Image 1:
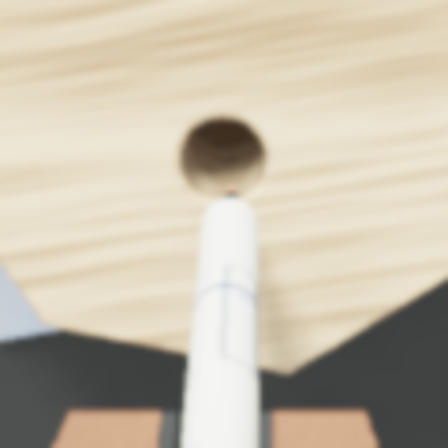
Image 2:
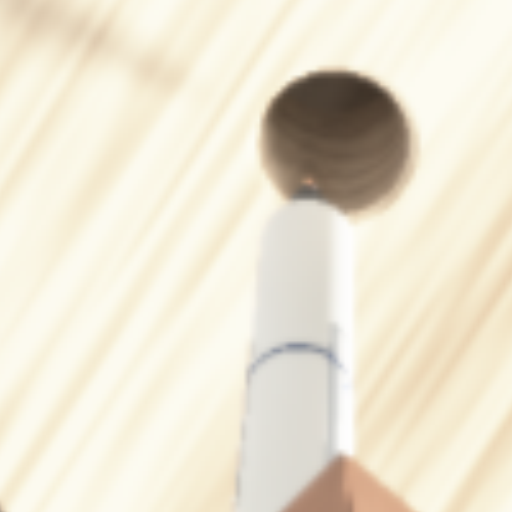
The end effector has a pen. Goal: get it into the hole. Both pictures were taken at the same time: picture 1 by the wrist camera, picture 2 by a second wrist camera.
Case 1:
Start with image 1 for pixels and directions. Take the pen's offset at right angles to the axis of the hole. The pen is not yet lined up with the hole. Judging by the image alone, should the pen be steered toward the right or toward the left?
Toward the left
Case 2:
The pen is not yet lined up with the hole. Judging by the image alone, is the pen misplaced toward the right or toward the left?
Toward the right
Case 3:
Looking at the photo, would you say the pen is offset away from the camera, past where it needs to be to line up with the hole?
Yes
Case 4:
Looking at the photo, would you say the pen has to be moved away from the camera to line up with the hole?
No
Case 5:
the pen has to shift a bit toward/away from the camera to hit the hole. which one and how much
toward, 1.1 mm
